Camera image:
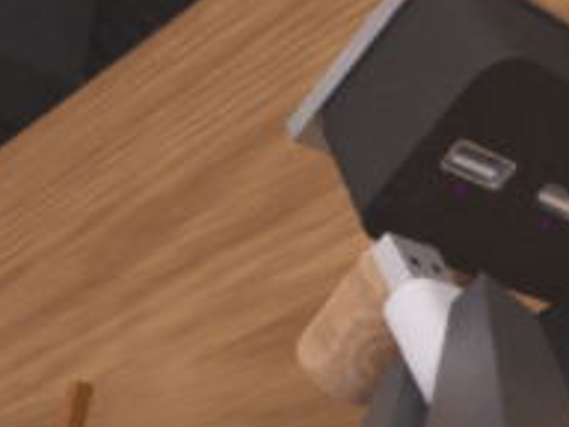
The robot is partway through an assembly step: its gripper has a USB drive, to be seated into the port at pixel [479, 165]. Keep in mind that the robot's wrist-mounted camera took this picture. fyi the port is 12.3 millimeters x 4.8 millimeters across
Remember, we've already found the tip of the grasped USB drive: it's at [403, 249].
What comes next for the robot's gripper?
Swing the USB drive's rear end 2° left and 4° toward the camera, pivoting on its tip. Turn it 2° counterclockwise, as seen from its rear end. Shift the USB drive 17 mm right and 5 mm toward the camera. Then slide it straight in.
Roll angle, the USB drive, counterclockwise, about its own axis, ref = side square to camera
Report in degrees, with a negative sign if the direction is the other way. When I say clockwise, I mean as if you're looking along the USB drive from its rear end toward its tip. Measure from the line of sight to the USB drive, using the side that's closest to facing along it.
30
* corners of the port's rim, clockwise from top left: [461, 142], [513, 166], [495, 187], [443, 164]
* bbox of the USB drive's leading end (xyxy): [369, 231, 436, 266]
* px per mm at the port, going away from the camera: 4.2
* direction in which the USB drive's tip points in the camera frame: [-0.40, -0.62, 0.68]
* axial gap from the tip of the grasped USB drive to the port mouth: 4 mm
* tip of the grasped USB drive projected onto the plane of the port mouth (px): [396, 233]
